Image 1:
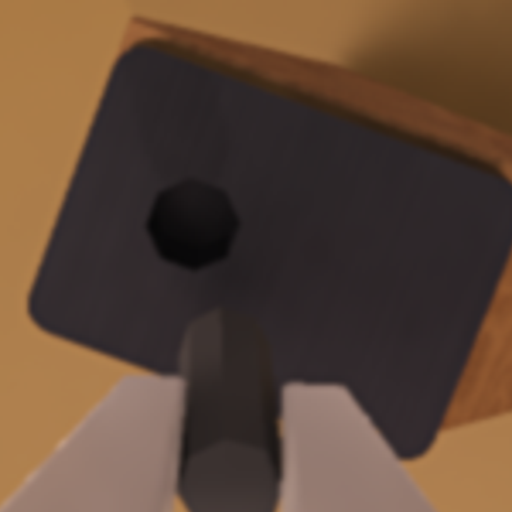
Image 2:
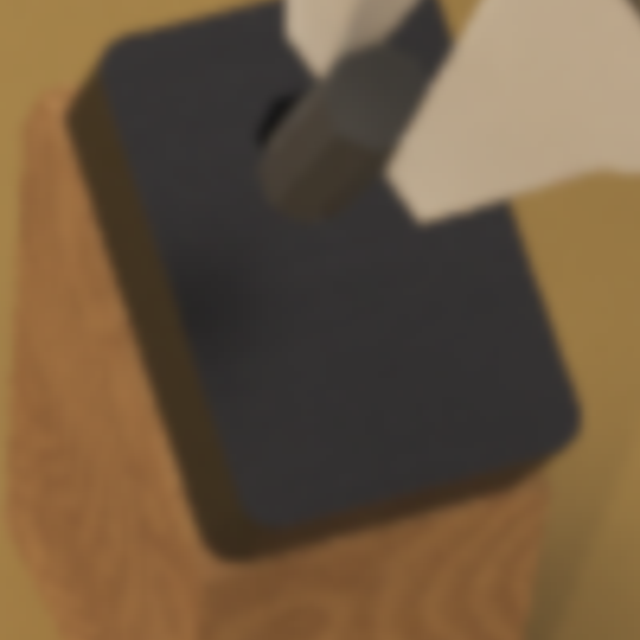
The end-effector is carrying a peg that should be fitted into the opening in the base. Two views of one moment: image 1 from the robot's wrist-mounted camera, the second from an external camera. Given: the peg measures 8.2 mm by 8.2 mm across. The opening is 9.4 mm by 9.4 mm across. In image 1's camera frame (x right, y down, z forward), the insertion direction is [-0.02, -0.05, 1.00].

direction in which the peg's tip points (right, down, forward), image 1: [-0.06, -0.18, 0.98]
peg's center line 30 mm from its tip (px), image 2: [376, 97]
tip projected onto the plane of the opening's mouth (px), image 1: [228, 311]
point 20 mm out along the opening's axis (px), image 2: [373, 68]
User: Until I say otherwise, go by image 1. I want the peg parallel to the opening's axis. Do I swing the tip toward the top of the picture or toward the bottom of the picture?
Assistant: down
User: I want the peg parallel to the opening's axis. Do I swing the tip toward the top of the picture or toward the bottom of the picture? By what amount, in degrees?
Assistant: down, 8°
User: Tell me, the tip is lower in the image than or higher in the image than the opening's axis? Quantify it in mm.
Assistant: lower, 9.3 mm
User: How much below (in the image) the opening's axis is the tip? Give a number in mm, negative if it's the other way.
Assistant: 9.3
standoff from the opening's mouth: 17.1 mm
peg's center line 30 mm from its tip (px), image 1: [231, 486]
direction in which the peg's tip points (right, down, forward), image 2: [-0.05, 0.14, 0.99]
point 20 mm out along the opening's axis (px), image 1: [184, 260]
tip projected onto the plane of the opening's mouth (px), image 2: [257, 232]
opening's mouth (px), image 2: [311, 141]
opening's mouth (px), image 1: [192, 224]
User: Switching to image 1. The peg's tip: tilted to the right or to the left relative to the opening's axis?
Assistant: left
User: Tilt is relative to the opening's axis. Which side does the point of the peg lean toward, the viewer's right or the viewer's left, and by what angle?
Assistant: The viewer's left, 2°
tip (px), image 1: [225, 349]
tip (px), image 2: [308, 173]
